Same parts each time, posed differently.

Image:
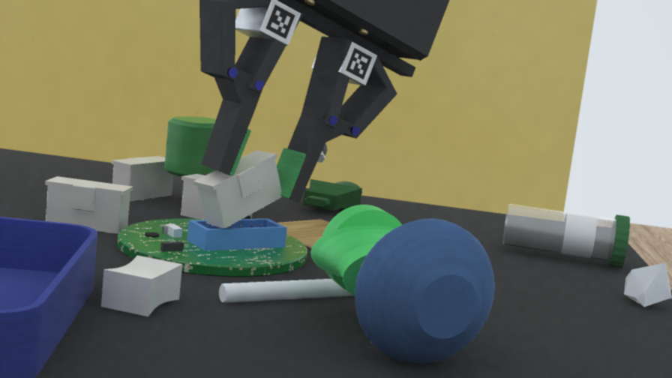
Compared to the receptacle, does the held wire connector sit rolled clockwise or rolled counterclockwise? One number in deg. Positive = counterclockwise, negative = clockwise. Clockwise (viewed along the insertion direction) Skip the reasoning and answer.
12
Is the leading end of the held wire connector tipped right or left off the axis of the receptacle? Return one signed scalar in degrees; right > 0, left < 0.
17
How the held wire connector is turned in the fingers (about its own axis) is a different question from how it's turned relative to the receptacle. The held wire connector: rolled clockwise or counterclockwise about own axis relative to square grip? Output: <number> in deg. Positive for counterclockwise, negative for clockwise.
13
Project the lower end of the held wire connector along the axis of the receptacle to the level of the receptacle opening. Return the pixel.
(243, 224)
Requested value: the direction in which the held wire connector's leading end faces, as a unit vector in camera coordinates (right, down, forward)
[0.17, 0.91, 0.38]

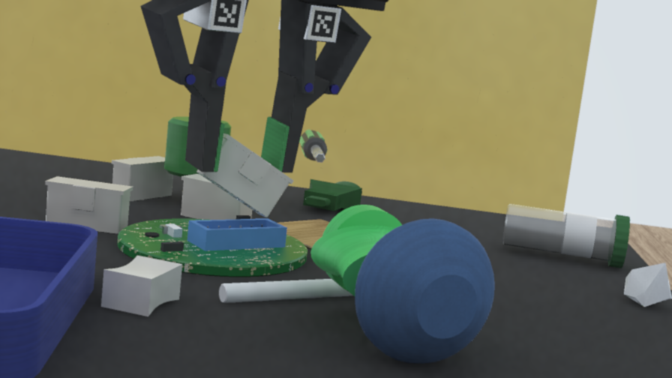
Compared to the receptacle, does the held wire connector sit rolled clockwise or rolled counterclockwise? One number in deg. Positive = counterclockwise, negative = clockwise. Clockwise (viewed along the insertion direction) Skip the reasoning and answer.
-14
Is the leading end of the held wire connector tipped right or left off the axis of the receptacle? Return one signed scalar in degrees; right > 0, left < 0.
-28
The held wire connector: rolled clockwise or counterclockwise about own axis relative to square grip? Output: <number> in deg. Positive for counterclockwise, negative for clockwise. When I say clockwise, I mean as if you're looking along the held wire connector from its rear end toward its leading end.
-15
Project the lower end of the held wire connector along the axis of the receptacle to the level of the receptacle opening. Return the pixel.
(229, 222)
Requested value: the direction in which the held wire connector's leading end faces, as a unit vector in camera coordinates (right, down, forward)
[-0.54, 0.84, -0.13]

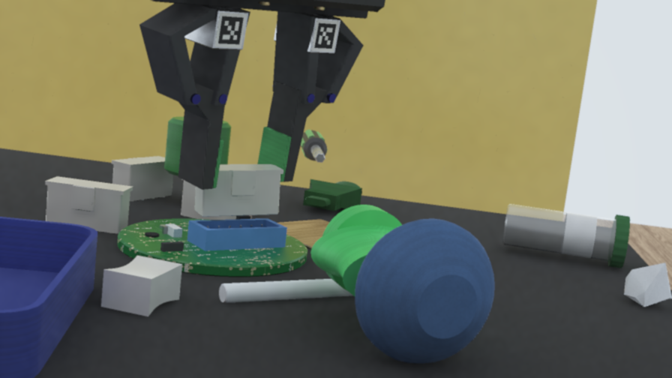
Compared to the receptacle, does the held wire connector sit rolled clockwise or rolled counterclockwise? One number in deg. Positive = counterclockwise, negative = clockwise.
-10
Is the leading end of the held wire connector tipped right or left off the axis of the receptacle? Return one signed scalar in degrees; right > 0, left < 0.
3
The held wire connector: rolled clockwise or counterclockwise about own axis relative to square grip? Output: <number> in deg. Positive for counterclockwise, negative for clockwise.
-22
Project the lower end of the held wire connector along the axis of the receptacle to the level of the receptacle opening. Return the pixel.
(235, 222)
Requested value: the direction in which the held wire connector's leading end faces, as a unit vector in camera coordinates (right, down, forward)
[-0.07, 0.98, 0.20]

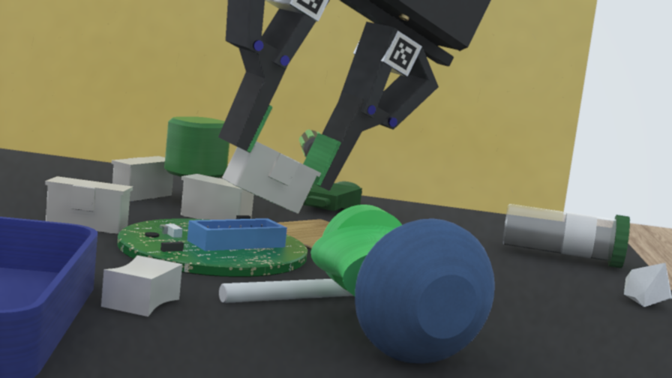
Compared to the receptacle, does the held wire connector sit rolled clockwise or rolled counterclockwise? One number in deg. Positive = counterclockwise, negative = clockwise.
-1
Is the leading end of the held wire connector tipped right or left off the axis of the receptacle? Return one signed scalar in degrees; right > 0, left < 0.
-20
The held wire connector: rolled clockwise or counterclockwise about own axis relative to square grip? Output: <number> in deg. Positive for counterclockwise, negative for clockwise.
0
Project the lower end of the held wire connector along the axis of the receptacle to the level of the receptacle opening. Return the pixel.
(256, 232)
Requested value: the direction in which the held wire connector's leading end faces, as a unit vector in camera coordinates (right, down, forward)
[-0.44, 0.90, 0.00]

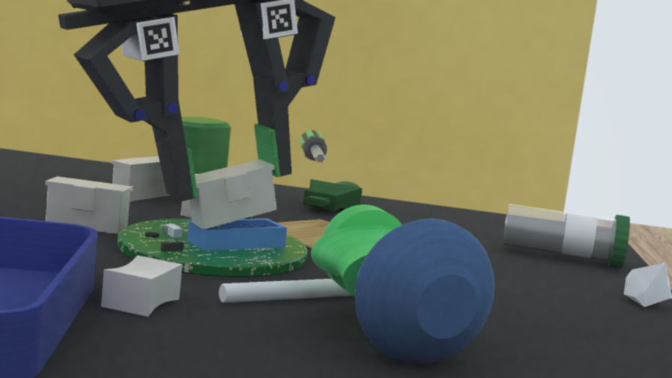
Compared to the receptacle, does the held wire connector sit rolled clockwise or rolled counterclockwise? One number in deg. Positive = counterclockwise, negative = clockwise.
-3
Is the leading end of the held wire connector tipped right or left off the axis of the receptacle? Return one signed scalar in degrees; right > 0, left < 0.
12
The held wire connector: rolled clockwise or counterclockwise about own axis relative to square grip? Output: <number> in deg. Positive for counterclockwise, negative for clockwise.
0
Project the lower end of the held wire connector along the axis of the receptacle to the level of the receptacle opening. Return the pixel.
(233, 226)
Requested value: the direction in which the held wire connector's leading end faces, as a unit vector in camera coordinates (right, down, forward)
[0.09, 0.95, 0.30]

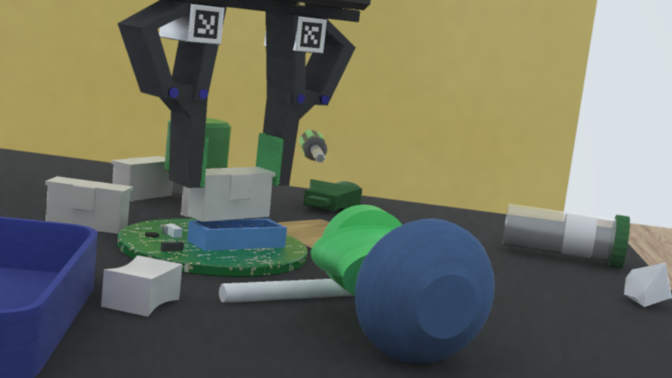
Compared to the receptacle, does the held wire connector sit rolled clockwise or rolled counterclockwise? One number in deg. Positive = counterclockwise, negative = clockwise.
5
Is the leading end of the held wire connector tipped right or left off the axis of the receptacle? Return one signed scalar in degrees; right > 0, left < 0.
1
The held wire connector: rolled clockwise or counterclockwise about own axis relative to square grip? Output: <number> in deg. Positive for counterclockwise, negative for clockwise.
0
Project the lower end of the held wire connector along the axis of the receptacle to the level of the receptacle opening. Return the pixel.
(228, 222)
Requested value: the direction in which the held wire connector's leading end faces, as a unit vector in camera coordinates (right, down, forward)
[-0.10, 0.98, 0.19]

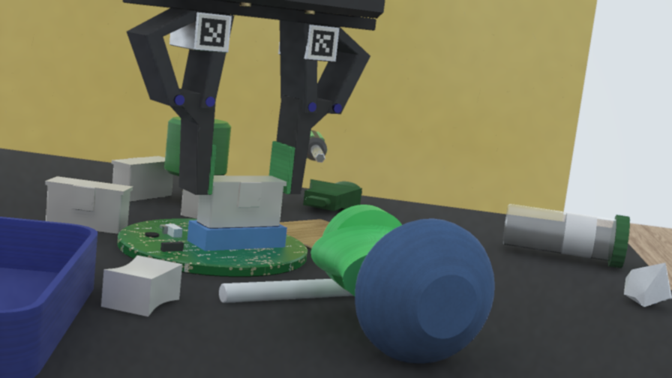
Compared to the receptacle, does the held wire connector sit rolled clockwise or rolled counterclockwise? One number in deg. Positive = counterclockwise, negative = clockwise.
0
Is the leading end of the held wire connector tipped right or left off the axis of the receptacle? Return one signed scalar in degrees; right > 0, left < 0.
0
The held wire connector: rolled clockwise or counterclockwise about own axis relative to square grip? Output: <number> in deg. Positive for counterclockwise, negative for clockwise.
0
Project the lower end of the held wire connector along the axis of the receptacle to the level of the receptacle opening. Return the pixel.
(238, 224)
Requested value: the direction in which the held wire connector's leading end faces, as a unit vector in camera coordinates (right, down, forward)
[-0.11, 0.98, 0.17]

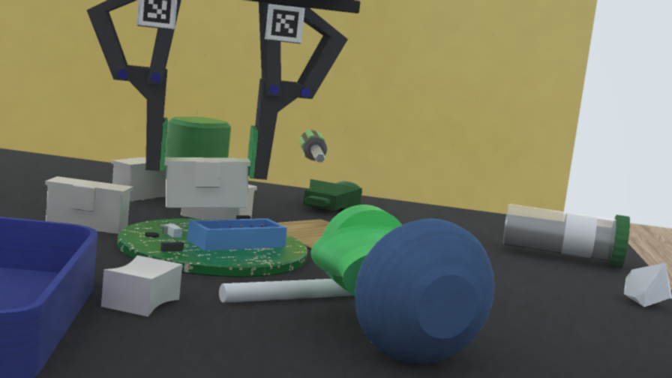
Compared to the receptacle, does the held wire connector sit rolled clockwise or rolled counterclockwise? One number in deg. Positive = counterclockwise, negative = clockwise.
-24
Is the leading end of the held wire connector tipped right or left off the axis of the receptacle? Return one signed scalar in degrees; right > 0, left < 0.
4
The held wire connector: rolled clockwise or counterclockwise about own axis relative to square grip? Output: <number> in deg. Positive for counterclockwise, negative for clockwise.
0
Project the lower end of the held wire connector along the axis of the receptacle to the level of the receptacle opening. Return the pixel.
(205, 220)
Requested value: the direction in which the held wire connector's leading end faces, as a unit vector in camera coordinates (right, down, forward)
[-0.03, 0.99, 0.15]
